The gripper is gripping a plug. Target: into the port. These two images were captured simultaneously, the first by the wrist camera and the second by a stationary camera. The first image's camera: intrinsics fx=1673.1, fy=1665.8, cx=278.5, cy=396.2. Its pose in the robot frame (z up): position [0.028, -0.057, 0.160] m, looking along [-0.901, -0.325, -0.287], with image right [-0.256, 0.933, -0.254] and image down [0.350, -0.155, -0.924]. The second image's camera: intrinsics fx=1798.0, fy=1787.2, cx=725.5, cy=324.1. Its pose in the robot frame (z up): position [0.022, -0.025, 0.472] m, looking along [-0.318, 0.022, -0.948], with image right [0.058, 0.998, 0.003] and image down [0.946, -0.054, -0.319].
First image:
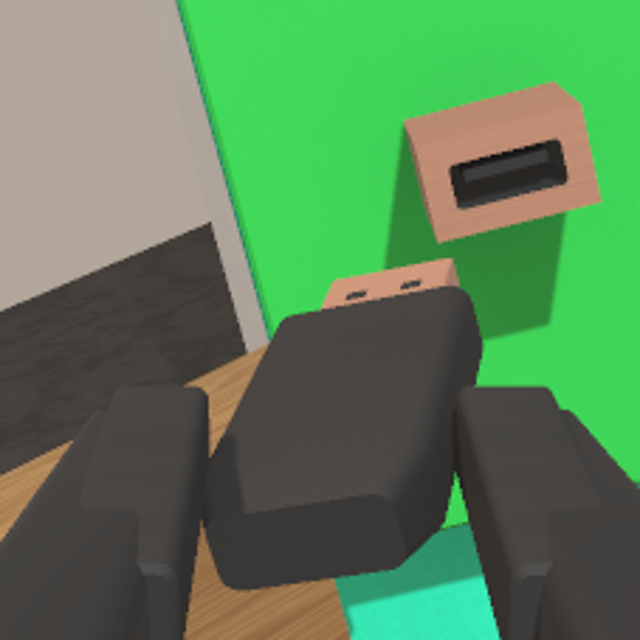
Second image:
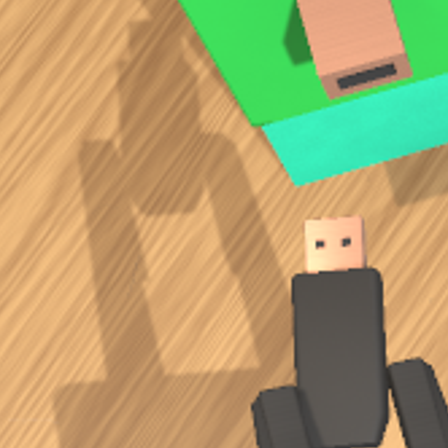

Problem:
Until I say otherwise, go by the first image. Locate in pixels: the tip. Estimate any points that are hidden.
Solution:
[397, 289]

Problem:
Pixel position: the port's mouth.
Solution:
[508, 174]

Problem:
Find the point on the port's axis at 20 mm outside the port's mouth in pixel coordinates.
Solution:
[532, 208]

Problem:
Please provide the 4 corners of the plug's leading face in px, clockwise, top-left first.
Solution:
[332, 279], [452, 256], [463, 299], [344, 321]

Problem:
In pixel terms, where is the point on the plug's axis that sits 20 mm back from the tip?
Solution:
[366, 375]

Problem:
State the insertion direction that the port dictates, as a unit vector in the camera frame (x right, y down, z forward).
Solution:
[0.01, -0.30, 0.95]

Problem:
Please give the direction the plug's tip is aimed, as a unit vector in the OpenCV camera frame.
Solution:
[0.20, -0.43, 0.88]

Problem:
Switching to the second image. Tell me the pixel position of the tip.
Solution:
[334, 220]

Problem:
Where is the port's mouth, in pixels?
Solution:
[366, 76]

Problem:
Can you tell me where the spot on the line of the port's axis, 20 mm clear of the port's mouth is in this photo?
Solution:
[390, 157]

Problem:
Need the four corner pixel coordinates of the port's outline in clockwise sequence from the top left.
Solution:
[335, 79], [393, 62], [397, 73], [340, 90]

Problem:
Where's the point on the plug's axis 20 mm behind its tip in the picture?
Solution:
[338, 311]

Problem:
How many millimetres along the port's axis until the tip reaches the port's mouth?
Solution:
29.3 mm

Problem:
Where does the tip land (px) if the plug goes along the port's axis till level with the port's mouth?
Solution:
[301, 100]

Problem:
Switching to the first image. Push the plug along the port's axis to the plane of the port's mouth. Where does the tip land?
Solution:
[383, 227]

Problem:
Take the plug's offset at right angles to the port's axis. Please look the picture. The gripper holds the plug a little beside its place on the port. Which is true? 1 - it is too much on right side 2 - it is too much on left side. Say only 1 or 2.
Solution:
2

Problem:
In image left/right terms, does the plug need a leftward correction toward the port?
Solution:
No

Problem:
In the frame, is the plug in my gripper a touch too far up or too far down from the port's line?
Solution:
down

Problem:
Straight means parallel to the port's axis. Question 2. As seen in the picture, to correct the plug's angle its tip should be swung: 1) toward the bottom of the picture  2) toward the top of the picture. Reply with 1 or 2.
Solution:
1

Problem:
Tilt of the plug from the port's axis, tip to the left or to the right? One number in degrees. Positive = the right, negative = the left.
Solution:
+11

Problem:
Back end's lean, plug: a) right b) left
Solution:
b

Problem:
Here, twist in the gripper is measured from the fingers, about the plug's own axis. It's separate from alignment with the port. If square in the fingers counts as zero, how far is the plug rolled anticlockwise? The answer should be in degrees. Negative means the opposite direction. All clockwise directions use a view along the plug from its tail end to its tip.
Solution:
+16

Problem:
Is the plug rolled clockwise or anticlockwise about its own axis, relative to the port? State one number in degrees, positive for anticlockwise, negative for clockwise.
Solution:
0

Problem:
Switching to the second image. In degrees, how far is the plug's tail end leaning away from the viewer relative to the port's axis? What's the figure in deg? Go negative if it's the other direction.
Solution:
+6

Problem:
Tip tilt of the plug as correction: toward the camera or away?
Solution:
As correction, the tip should be tilted 6° away from the camera.
